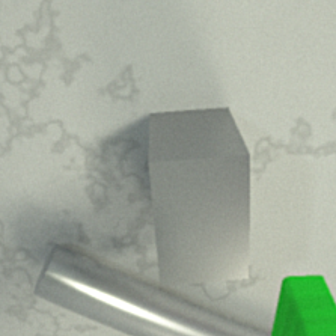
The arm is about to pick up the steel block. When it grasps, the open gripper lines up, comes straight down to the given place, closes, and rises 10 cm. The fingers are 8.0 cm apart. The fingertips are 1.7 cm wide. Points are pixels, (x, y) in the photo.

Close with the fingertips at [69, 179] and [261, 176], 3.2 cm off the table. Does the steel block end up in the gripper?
Yes
